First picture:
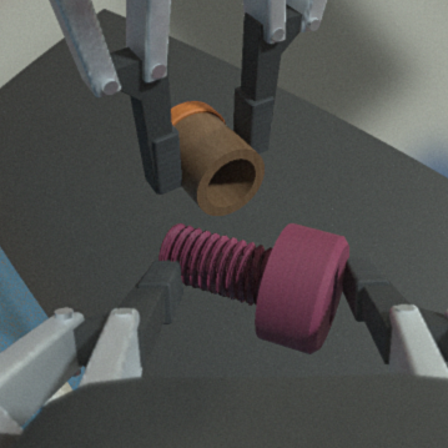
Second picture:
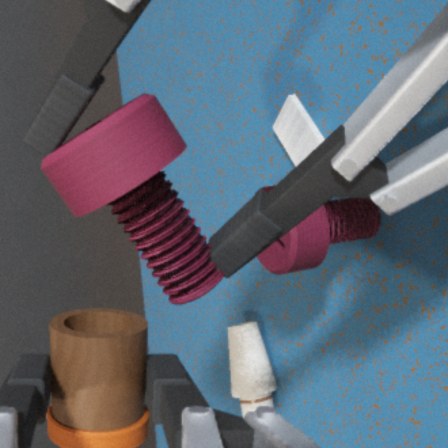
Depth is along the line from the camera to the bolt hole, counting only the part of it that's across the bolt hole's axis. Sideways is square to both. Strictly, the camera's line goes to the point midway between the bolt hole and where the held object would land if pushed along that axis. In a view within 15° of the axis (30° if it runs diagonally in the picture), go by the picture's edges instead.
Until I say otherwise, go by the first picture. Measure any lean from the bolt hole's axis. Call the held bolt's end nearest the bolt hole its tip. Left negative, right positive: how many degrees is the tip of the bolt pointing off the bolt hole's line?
-31°
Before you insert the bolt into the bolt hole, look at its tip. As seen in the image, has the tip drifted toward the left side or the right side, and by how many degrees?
The left side, 31 degrees
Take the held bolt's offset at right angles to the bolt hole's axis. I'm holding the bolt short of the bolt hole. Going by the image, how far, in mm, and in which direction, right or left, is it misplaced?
30.9 mm, left
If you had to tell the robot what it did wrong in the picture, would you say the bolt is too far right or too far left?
I'd say it's too far left.
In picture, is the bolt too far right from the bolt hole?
No
